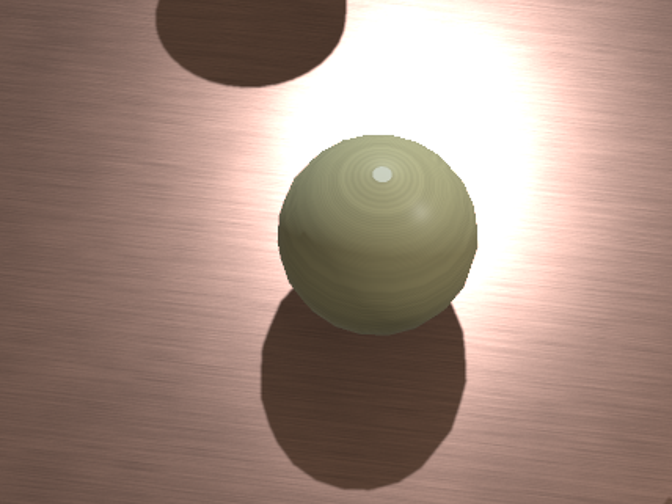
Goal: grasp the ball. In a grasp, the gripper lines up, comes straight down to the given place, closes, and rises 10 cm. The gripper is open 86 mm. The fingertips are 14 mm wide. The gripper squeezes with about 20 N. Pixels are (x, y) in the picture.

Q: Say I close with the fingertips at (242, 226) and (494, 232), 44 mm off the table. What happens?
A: It's held firmly, and lifts cleanly.
